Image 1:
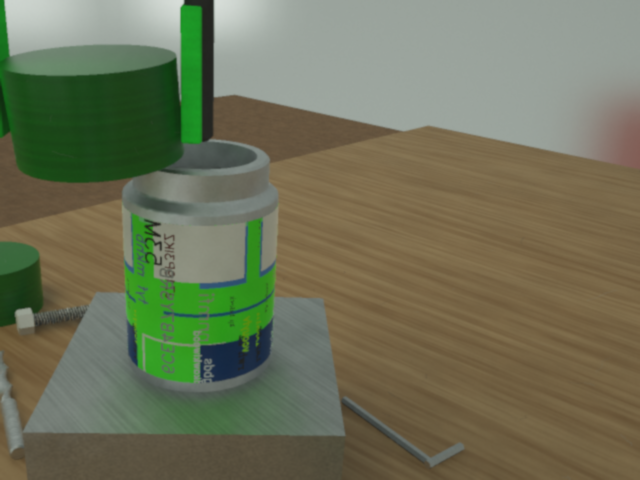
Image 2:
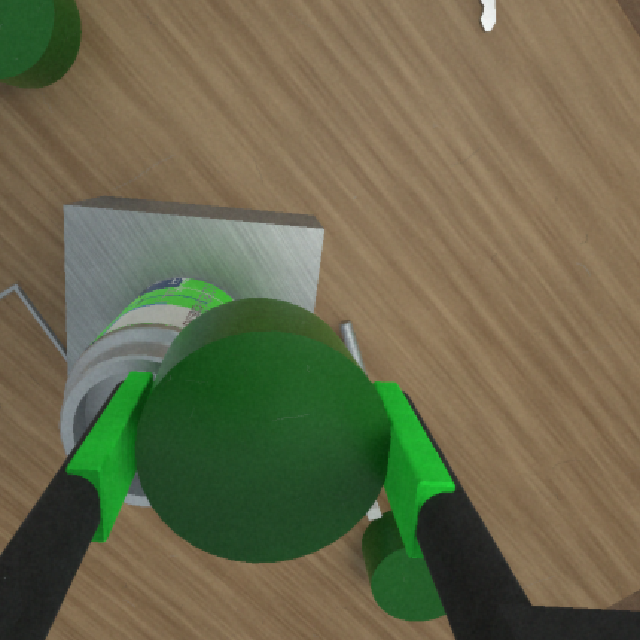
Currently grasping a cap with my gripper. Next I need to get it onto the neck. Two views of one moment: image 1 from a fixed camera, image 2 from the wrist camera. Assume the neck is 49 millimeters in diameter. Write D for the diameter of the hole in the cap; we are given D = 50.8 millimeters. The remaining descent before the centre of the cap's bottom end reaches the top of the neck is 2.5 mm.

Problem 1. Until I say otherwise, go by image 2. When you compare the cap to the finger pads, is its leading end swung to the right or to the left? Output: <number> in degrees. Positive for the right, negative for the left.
-4
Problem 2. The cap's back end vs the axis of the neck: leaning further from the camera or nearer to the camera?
Nearer
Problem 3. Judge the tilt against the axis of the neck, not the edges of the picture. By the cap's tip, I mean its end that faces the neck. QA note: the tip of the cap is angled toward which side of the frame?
Left
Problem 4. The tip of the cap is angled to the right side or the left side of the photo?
It is angled to the left side.
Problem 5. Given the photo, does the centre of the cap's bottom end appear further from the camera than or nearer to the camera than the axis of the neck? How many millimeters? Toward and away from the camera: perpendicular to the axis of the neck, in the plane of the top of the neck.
23 mm nearer
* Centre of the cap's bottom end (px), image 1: (103, 155)
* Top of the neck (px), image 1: (201, 154)
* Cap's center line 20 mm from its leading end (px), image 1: (95, 96)
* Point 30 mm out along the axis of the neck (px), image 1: (201, 69)
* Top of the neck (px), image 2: (143, 436)
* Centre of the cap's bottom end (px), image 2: (256, 394)
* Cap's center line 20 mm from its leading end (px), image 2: (261, 428)
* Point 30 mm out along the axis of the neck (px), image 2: (112, 503)
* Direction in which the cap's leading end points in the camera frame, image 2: [-0.03, -0.26, 0.97]
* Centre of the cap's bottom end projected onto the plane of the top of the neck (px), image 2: (257, 390)
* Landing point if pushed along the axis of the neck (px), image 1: (103, 163)
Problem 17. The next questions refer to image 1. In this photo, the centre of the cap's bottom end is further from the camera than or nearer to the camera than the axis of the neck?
Nearer
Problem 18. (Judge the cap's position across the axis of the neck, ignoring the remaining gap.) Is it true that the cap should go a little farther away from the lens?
Yes
